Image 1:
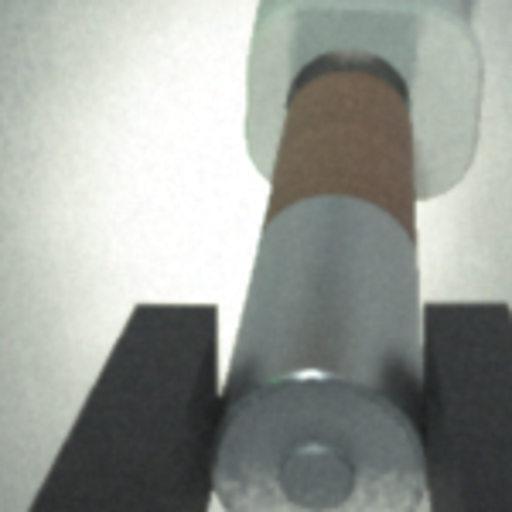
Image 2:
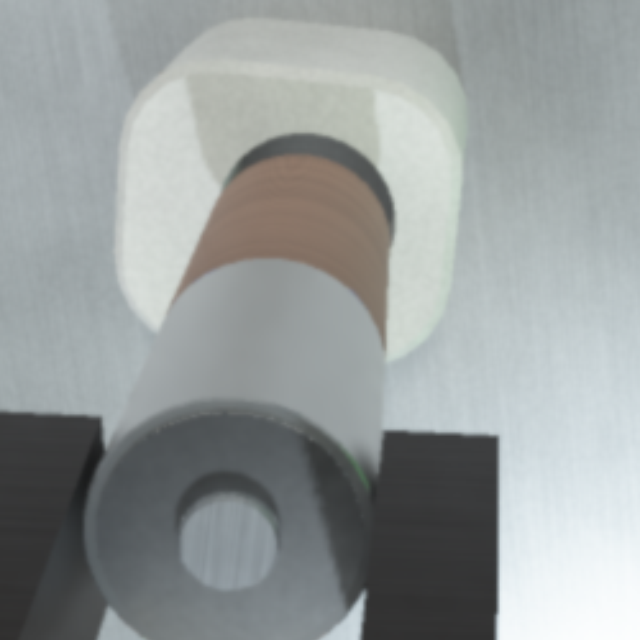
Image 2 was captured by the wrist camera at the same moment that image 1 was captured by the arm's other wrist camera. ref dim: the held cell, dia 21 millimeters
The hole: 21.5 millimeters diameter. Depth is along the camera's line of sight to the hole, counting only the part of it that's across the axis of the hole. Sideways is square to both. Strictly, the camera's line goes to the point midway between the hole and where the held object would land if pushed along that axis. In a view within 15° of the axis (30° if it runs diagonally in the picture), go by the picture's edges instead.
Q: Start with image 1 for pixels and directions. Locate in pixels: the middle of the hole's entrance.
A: (348, 107)

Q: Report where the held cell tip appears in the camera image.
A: (348, 129)

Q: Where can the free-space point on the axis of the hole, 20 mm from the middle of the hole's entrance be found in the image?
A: (350, 163)

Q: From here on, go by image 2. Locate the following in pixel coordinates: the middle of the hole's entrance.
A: (306, 220)

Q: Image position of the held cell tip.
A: (298, 242)

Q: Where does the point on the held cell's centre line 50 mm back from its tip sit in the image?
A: (257, 421)

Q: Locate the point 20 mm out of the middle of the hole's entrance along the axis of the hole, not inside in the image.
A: (282, 275)

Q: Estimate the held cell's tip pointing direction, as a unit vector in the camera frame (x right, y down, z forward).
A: [-0.03, -0.24, 0.97]

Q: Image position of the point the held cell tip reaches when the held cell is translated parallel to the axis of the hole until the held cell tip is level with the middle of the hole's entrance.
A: (307, 220)

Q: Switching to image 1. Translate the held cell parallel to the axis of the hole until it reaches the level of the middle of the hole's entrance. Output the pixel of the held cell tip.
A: (347, 107)

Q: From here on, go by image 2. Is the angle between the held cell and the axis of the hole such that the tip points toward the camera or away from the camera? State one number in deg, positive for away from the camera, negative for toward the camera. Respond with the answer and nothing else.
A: 2

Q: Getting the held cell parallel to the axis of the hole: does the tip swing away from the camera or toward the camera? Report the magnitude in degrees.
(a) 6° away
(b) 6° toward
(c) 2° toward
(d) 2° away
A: c

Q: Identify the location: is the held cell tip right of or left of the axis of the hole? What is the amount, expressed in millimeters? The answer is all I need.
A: 0 mm

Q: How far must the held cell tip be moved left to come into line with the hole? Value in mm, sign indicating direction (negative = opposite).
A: 0

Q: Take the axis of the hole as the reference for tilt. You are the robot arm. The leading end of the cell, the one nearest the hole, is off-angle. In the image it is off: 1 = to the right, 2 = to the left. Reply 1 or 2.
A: 2

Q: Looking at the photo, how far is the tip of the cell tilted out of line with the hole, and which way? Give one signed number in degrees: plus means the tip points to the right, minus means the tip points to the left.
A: -3°

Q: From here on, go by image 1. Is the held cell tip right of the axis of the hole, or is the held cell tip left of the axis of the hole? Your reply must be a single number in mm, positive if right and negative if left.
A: 0
